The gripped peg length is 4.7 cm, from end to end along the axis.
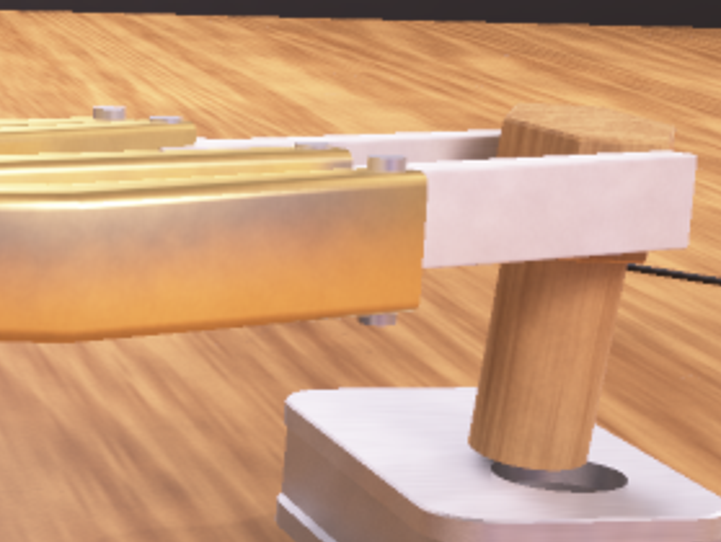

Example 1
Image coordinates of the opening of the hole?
[559, 473]

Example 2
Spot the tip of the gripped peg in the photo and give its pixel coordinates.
[527, 449]

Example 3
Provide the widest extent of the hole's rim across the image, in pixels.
138 px

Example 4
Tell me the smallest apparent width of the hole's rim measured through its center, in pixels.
34 px

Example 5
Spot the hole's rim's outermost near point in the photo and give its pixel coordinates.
[557, 491]

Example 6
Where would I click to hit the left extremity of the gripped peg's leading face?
[467, 440]

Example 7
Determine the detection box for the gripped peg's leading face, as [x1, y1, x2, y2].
[467, 429, 587, 470]

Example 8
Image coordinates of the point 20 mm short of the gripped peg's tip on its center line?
[553, 315]

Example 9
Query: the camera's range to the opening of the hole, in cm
35.3 cm

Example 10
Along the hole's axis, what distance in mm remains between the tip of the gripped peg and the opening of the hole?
2 mm

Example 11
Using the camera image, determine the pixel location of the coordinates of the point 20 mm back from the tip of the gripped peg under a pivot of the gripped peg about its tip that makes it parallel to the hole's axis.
[543, 312]

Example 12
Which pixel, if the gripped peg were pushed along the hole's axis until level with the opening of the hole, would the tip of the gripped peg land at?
[525, 463]

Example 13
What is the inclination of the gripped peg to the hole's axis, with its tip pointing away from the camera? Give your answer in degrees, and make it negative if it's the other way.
4

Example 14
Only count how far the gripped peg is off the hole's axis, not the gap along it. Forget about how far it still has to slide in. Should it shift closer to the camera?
Yes

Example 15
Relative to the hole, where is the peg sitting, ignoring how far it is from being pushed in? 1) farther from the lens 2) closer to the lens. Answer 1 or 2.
1

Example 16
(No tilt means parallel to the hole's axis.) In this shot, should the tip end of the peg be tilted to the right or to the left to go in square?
It should be tilted to the right.
